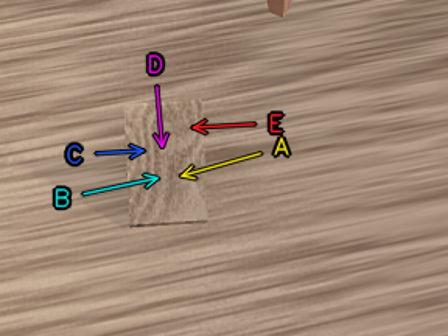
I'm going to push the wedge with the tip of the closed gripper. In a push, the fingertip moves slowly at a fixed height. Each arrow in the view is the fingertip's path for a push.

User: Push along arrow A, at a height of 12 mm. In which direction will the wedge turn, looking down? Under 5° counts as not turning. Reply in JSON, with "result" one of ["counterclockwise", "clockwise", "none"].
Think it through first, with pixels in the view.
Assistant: The push goes from (260, 153) to (181, 175).
In the view, it goes mostly left.
The center of mass is at (164, 159).
The push's line passes below the center of mass.
Pushing left, below the center of mass, turns it clockwise.
Answer: {"result": "clockwise"}
